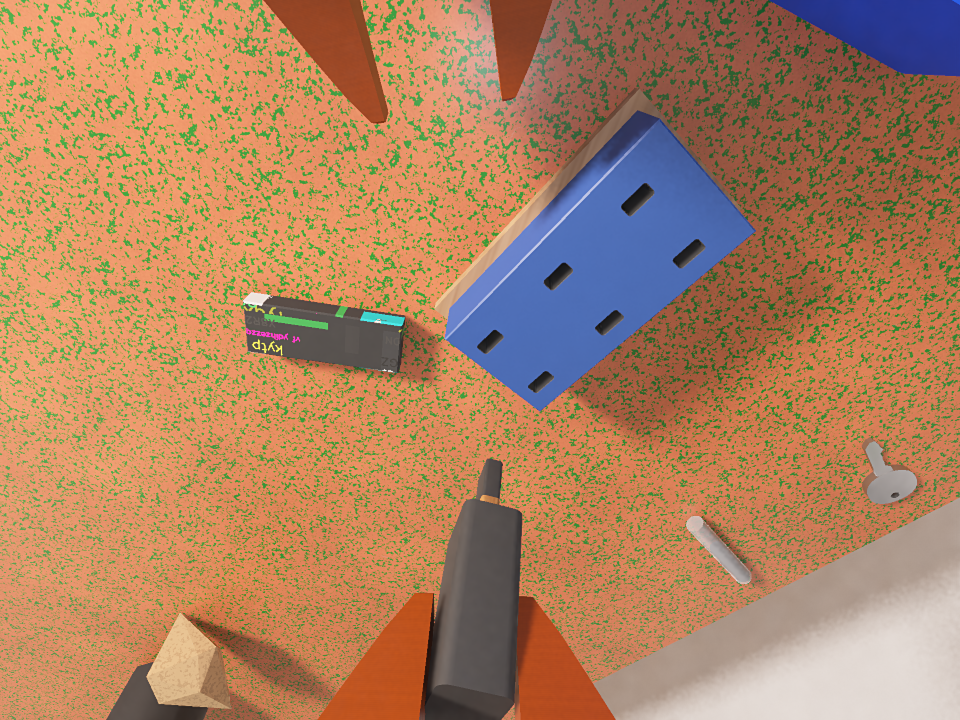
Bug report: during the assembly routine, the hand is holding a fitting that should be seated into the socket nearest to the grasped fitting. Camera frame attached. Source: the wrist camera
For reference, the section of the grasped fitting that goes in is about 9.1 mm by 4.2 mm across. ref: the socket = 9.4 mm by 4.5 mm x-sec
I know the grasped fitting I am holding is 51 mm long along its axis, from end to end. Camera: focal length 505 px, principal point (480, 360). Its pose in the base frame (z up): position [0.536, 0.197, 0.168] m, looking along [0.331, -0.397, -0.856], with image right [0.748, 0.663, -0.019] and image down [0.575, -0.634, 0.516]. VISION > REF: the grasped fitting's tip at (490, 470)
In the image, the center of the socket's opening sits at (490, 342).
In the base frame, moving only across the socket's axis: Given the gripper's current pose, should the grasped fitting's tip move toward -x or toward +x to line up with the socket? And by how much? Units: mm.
-x, 1.8 mm
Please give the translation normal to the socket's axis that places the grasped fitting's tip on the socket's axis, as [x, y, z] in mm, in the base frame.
[-1.8, 1.8, 0.0]
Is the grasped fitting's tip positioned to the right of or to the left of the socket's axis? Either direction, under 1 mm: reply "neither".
neither
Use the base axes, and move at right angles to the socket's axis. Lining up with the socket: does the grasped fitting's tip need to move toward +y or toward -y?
+y
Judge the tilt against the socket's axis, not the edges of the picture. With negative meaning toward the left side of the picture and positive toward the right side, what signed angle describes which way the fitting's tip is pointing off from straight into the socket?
+5°
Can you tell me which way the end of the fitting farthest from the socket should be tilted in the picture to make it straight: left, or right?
Right
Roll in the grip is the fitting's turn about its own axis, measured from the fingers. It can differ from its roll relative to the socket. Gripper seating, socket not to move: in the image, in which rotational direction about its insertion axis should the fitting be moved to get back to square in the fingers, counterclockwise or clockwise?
Counterclockwise
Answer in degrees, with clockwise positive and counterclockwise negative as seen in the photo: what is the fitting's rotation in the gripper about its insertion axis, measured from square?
+13°
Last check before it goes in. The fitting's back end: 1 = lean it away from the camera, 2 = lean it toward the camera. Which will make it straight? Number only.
2
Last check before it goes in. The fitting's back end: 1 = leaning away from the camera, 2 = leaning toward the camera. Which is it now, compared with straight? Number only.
1
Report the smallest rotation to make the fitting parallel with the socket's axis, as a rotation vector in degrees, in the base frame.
[-8, 0, 0]
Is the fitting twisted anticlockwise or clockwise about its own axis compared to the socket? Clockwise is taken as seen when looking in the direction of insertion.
Anticlockwise
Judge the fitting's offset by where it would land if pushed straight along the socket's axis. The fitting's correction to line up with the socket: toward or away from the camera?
Toward
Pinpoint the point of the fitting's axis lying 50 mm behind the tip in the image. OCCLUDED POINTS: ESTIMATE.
(464, 703)
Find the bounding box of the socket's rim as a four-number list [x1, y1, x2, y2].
[476, 329, 504, 354]
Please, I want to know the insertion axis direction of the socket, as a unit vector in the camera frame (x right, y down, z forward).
[0.02, -0.52, 0.86]
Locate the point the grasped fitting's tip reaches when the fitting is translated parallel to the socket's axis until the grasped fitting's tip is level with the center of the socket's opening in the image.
(490, 348)
